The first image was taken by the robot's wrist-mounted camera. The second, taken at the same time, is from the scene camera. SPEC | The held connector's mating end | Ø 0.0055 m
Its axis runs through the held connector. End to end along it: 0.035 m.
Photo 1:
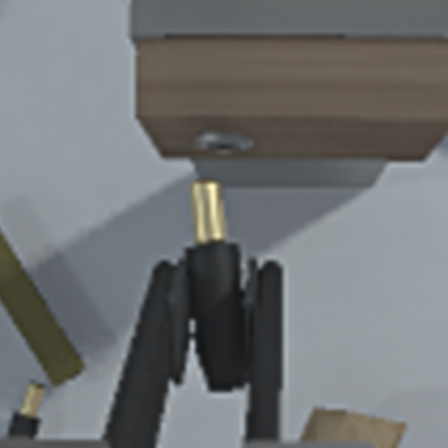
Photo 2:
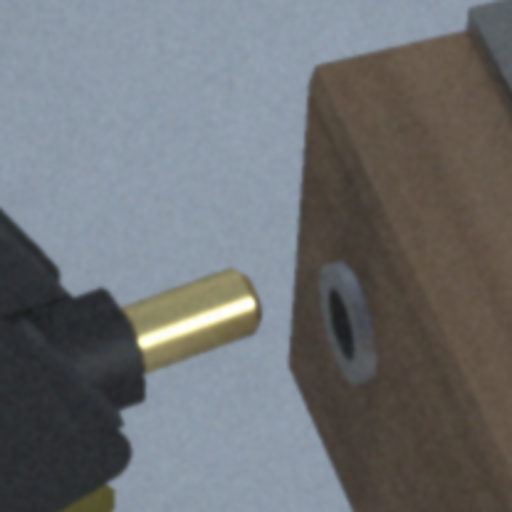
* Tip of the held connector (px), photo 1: (204, 180)
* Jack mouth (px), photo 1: (223, 145)
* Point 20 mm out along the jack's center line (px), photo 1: (222, 263)
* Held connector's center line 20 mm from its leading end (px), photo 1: (217, 300)
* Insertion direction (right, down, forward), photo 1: [0.00, -1.00, 0.05]
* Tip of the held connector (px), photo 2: (251, 297)
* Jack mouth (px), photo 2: (341, 324)
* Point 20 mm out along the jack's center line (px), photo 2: (93, 386)
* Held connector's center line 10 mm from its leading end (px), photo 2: (132, 341)
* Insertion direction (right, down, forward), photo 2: [0.96, -0.23, 0.18]
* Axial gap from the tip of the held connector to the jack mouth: 6.4 mm
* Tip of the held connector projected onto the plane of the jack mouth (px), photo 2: (329, 278)
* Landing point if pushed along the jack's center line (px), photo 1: (204, 143)
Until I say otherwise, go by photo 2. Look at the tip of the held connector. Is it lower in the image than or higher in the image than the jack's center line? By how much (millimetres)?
3.6 mm higher
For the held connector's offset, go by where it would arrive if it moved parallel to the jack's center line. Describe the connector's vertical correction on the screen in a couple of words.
Move it down
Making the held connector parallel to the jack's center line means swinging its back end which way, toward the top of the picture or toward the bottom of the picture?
Up
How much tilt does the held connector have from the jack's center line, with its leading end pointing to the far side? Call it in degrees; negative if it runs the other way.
+3
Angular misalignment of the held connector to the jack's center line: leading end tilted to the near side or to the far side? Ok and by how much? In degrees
3° to the far side
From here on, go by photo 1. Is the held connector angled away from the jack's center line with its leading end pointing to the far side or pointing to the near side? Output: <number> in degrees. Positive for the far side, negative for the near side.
-1
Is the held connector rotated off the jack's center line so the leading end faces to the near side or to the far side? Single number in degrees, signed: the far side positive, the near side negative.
-1
